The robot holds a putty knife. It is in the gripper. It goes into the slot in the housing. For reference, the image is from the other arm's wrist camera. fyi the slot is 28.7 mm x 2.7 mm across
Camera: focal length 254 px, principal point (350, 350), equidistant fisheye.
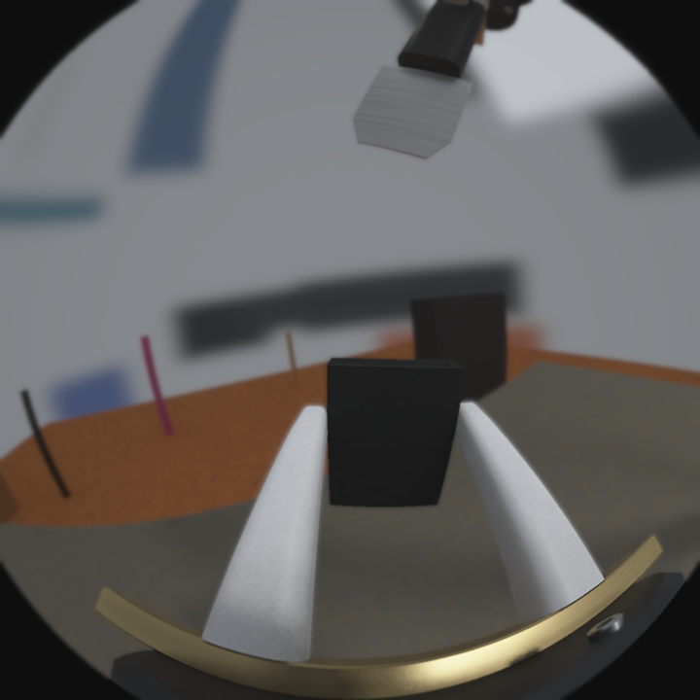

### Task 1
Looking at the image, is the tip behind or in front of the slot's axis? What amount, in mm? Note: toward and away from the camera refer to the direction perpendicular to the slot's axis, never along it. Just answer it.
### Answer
in front, 7.6 mm

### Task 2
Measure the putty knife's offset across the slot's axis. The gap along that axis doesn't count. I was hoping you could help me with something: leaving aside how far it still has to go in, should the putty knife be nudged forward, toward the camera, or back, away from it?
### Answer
back

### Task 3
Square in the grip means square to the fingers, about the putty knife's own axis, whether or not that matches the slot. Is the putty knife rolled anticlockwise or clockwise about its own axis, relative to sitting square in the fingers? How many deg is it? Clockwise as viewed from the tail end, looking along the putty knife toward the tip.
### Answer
0 deg

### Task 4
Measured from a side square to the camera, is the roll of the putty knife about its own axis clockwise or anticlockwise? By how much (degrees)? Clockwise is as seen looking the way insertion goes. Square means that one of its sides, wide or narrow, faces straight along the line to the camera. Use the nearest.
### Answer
clockwise, 20 deg

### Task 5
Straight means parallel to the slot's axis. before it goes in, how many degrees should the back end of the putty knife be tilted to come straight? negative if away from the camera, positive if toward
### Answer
-5°

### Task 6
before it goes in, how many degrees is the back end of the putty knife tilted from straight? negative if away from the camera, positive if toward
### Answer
+5°

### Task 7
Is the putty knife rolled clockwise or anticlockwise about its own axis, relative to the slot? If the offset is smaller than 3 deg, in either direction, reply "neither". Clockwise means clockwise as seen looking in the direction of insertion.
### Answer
clockwise

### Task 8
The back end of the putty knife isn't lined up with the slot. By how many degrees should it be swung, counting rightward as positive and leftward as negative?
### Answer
-21°

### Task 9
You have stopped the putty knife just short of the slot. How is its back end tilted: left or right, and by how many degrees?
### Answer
Right, 21°

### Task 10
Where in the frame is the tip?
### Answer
(390, 149)

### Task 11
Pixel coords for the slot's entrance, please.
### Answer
(396, 362)

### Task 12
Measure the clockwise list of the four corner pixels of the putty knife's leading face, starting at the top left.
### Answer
(357, 141), (425, 158), (425, 159), (357, 143)

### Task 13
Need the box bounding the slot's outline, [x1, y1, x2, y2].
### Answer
[342, 360, 448, 365]

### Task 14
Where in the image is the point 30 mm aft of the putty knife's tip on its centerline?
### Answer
(423, 80)

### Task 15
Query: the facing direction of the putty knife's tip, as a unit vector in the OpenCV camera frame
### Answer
[-0.36, 0.88, 0.31]

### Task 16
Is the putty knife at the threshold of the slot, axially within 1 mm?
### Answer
no

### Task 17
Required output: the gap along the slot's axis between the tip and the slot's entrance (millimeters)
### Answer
56.5 mm

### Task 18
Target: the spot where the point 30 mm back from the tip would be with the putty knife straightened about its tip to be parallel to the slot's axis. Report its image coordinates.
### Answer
(386, 80)

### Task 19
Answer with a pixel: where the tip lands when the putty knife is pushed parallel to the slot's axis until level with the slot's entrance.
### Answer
(388, 369)
